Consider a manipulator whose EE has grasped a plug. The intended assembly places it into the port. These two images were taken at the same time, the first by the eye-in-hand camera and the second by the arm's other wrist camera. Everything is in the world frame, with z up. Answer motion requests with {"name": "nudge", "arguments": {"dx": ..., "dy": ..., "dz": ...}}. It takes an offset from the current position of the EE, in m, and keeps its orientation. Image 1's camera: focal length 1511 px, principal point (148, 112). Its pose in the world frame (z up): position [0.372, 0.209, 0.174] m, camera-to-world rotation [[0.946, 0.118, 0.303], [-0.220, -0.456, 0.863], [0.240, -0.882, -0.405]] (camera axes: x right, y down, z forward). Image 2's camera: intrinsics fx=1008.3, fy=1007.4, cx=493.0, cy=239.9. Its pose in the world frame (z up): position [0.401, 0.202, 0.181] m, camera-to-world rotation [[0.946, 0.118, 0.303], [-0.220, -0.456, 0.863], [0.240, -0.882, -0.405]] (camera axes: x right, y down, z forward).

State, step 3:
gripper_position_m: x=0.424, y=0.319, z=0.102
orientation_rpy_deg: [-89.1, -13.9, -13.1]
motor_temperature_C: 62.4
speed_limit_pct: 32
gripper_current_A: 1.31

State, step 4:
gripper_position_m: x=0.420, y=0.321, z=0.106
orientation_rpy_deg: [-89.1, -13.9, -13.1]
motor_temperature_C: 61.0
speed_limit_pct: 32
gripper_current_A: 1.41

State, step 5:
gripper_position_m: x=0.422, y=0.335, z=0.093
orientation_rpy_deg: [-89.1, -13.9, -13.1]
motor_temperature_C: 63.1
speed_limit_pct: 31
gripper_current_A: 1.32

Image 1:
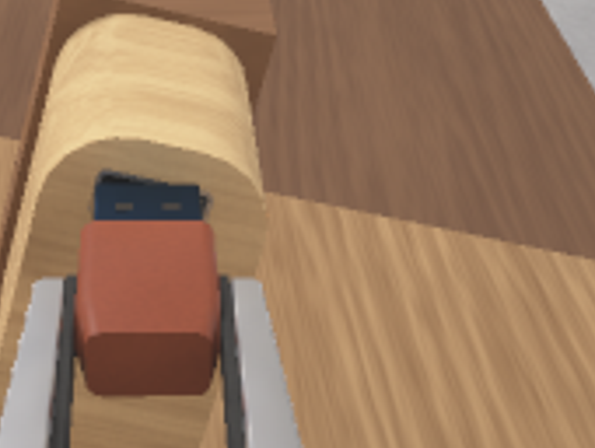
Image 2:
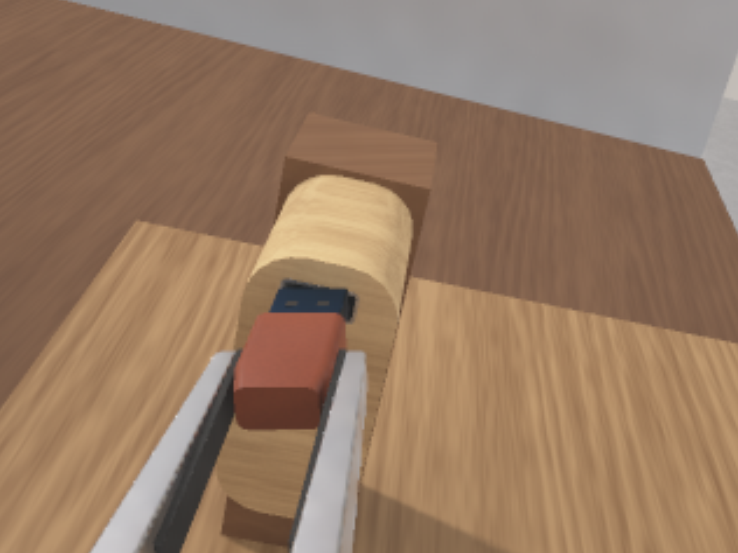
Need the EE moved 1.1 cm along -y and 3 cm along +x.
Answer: {"name": "nudge", "arguments": {"dx": 0.030, "dy": -0.011, "dz": 0.000}}

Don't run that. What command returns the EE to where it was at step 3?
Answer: {"name": "nudge", "arguments": {"dx": 0.002, "dy": -0.016, "dz": 0.009}}

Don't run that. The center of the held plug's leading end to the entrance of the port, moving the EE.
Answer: {"name": "nudge", "arguments": {"dx": 0.001, "dy": 0.001, "dz": -0.001}}

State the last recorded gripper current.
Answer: 1.32 A
